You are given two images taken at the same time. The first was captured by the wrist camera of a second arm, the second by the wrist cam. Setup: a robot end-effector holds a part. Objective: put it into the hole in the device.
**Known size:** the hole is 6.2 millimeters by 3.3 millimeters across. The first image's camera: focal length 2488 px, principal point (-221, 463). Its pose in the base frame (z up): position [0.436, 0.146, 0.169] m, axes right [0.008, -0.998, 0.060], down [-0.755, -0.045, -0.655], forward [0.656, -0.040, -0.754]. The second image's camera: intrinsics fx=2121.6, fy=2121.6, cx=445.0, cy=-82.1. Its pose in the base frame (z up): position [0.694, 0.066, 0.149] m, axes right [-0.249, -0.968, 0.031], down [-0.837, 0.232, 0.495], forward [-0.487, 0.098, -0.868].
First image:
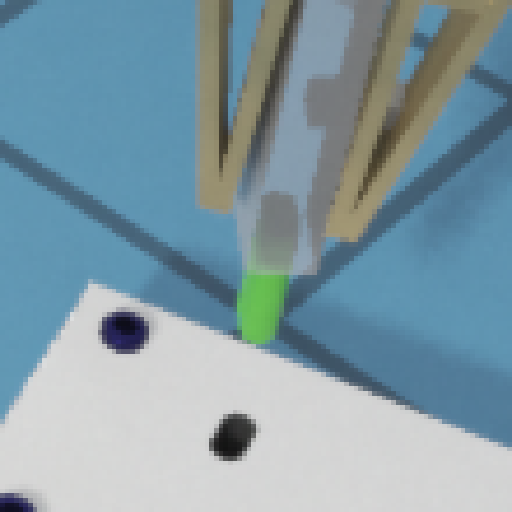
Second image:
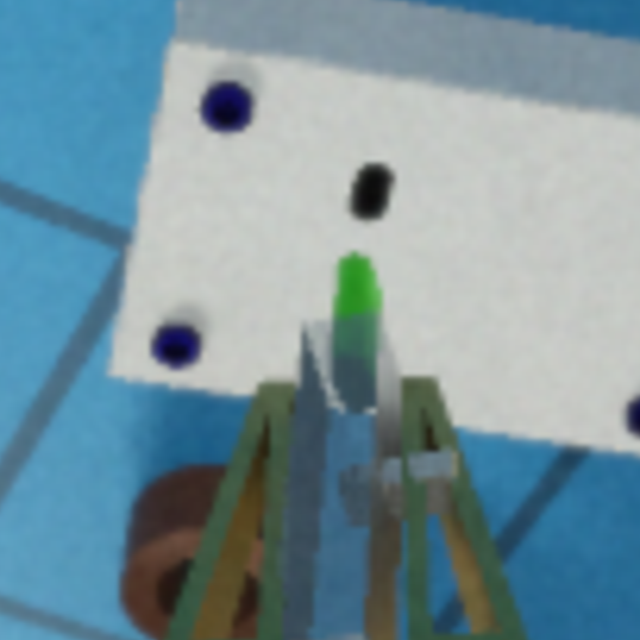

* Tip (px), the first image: (255, 321)
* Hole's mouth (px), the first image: (233, 437)
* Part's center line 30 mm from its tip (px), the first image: (320, 47)
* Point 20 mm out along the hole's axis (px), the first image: (279, 281)
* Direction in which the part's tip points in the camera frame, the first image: [-0.03, 0.68, 0.73]
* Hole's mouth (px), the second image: (371, 192)
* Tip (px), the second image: (360, 280)
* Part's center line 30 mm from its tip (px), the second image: (341, 557)
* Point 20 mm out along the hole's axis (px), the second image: (371, 348)
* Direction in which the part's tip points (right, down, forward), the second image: [0.01, -0.48, 0.88]
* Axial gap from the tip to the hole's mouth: 13.4 mm
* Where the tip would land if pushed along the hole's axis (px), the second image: (360, 179)
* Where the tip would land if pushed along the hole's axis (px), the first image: (225, 423)

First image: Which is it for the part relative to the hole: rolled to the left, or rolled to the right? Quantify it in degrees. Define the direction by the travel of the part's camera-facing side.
Right, 25.9°

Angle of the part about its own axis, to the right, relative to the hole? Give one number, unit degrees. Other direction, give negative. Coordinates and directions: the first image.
25.9

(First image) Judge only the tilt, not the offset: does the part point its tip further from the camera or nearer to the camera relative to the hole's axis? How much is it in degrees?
Nearer, 1.1°

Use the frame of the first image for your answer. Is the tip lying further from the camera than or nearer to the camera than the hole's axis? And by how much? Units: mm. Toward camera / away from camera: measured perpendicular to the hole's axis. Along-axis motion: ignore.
Further, 1.4 mm

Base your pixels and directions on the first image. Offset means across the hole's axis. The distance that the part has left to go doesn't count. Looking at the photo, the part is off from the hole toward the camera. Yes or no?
No

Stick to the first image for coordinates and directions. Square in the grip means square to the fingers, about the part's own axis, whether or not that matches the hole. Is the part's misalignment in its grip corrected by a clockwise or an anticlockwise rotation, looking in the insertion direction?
Clockwise

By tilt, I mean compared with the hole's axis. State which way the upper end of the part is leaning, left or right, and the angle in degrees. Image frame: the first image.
Left, 2.2 degrees

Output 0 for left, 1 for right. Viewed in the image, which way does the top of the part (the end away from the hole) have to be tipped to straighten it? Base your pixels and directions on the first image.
1
